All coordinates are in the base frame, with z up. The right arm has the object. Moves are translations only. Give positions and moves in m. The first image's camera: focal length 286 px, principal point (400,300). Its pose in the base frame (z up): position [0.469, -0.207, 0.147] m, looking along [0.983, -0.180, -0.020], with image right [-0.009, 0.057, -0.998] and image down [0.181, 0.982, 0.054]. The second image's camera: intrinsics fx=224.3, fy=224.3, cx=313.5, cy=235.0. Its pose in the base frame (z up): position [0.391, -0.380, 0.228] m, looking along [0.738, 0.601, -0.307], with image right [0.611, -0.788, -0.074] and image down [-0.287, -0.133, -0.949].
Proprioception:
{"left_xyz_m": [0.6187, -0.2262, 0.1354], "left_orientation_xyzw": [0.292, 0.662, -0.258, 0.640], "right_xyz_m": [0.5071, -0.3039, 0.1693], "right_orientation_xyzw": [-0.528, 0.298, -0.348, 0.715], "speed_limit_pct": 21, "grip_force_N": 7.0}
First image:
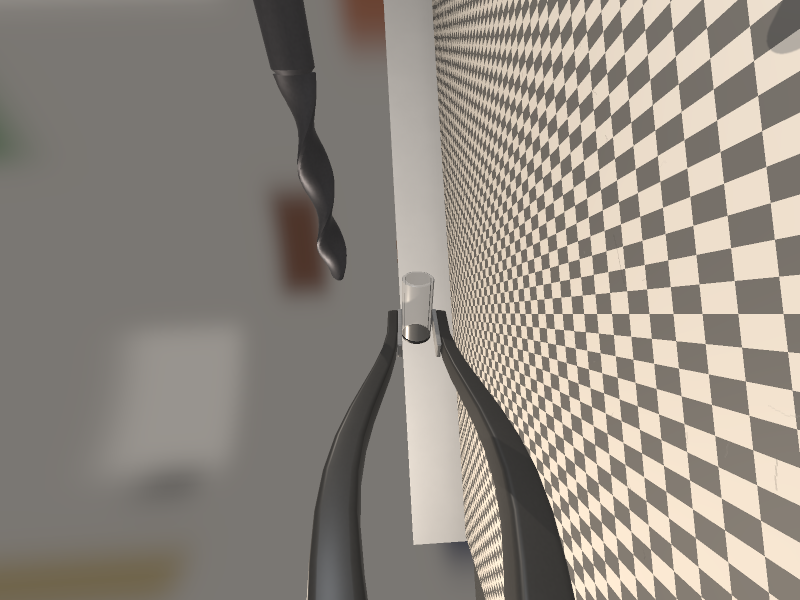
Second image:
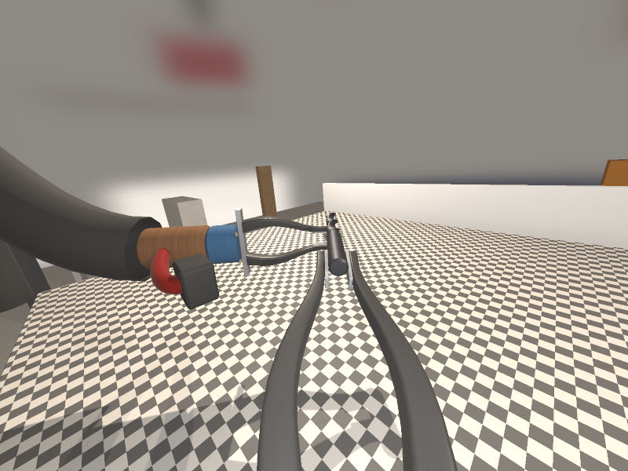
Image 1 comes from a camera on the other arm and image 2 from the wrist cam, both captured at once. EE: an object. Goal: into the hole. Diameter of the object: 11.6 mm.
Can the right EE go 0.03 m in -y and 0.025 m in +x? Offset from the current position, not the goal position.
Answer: [0.0250, -0.0300, 0.0000]

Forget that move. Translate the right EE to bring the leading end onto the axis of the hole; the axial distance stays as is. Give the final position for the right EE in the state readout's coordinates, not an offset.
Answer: [0.5118, -0.3067, 0.1325]
